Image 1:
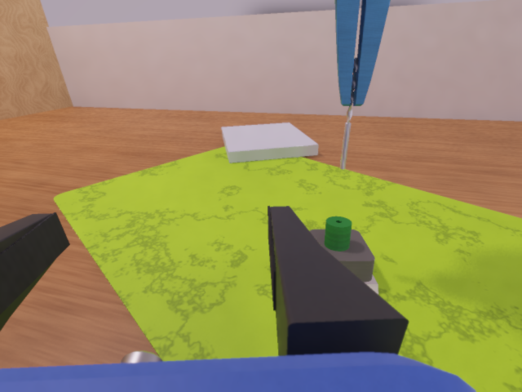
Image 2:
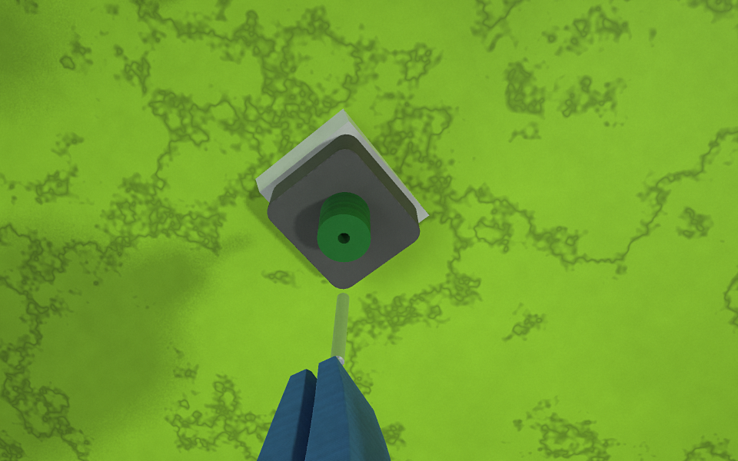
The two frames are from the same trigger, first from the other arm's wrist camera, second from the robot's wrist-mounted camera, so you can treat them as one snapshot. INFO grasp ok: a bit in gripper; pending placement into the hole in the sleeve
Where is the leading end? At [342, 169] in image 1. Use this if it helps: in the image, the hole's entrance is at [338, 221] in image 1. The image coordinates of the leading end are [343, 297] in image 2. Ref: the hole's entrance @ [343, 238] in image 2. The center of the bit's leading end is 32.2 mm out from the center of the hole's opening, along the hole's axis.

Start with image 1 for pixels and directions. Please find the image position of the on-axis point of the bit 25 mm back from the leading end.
[348, 122]
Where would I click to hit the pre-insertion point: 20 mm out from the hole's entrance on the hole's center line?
[341, 189]
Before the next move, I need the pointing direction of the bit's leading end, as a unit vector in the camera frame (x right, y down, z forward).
[-0.02, 0.94, 0.35]
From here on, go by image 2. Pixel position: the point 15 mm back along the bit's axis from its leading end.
[339, 334]
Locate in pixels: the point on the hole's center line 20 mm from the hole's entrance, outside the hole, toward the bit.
[342, 273]
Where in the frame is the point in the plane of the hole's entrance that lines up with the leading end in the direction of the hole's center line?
[345, 237]
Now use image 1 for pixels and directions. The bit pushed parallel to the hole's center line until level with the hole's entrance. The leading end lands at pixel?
[337, 221]
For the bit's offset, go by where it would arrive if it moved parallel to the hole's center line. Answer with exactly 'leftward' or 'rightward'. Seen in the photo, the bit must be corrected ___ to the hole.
rightward
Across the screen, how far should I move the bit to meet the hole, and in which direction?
0.7 mm to the right
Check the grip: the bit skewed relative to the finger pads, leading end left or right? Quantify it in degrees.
2° left
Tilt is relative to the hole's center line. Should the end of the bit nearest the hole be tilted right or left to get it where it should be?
right
